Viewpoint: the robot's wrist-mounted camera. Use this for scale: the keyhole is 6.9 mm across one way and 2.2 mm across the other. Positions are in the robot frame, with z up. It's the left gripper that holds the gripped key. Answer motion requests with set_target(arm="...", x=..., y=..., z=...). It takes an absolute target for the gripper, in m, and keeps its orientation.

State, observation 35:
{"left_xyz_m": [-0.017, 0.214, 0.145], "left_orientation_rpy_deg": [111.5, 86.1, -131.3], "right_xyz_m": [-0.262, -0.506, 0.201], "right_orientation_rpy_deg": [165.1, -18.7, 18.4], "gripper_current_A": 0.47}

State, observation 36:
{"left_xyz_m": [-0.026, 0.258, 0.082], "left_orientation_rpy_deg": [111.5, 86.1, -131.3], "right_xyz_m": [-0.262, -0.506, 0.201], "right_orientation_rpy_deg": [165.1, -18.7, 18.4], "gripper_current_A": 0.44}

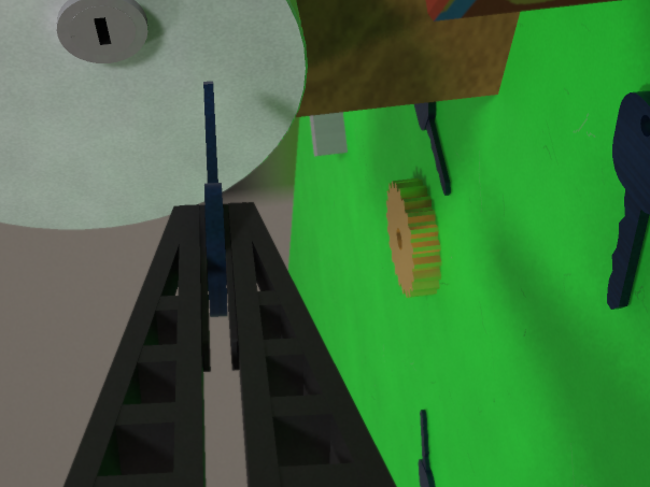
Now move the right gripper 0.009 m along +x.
set_target(arm="right", x=-0.253, y=-0.506, z=0.201)
